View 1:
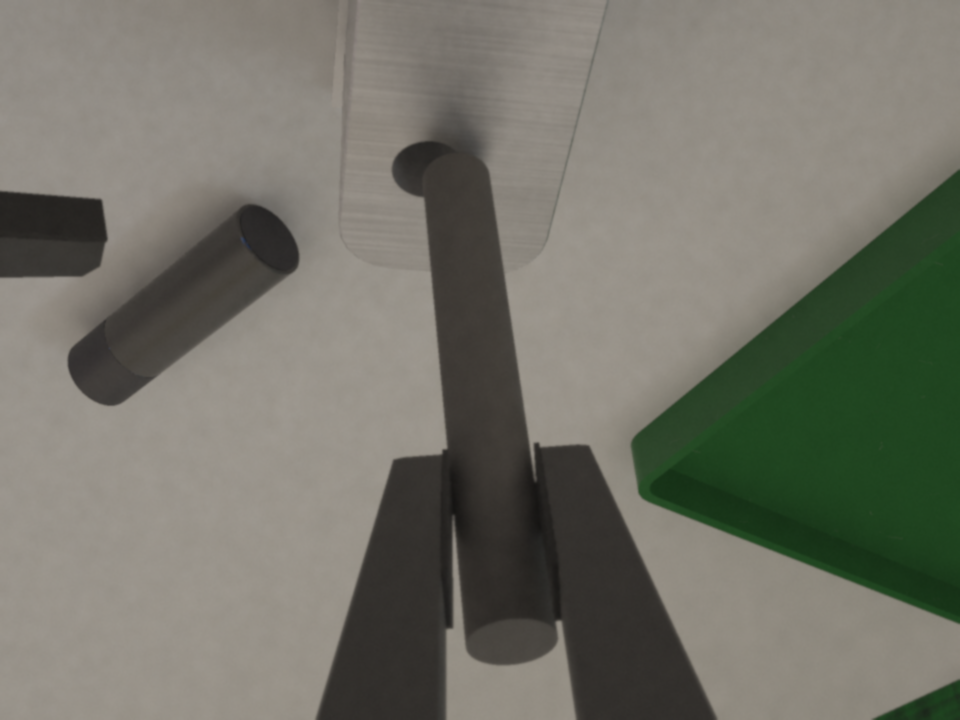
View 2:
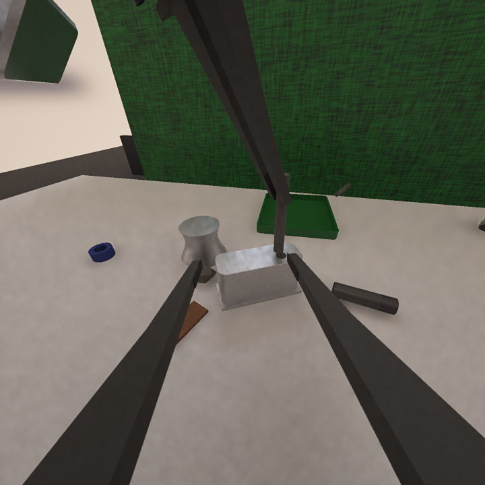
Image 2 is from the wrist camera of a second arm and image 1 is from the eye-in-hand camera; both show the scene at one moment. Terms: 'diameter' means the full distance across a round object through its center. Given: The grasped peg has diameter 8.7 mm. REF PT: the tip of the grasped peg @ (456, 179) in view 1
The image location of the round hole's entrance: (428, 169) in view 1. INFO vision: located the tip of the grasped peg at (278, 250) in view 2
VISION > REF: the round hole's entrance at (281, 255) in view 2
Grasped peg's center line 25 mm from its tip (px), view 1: (473, 321)
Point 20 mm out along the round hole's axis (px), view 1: (432, 278)
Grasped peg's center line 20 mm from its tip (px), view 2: (279, 230)
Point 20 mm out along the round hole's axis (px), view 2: (283, 236)
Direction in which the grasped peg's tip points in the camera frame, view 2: [0.04, 0.84, 0.54]
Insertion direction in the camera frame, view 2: [0.03, 0.82, 0.57]
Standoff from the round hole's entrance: 0.3 cm
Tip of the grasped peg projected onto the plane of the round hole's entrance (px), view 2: (278, 253)
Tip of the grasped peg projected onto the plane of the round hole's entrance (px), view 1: (455, 163)
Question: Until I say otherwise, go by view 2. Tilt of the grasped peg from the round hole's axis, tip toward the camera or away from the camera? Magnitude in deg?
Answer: 2° toward
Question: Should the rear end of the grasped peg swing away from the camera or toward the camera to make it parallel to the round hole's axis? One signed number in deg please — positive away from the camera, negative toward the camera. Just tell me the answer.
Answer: -2
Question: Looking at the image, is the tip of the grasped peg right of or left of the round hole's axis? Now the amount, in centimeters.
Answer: 0.3 cm left
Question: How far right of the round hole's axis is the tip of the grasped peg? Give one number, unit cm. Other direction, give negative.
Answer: -0.3
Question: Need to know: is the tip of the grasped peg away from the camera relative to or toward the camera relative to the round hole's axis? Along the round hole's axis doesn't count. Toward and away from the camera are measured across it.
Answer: Away
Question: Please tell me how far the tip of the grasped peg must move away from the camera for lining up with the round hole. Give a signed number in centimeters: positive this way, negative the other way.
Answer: -0.2
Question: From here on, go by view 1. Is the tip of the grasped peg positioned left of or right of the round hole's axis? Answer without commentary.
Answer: Right
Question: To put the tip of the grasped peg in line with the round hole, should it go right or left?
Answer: Left
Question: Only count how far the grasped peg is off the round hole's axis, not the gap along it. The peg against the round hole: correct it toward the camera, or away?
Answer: away
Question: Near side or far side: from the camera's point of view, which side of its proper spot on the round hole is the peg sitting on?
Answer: Near side
